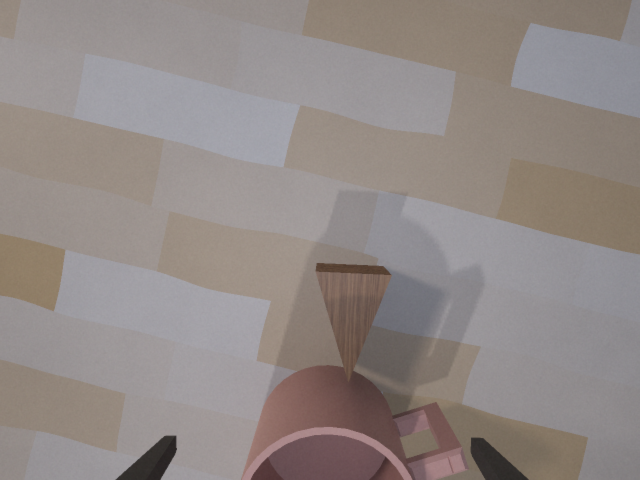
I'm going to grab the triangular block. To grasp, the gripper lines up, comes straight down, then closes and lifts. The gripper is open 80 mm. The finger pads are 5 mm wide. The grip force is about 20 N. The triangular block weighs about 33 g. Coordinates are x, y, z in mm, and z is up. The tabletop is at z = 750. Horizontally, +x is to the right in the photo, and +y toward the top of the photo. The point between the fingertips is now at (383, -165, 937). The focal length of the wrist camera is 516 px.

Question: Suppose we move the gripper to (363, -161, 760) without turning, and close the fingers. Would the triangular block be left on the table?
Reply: Yes.

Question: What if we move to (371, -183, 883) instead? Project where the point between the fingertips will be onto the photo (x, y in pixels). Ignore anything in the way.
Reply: (290, 424)

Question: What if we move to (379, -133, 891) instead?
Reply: (312, 298)
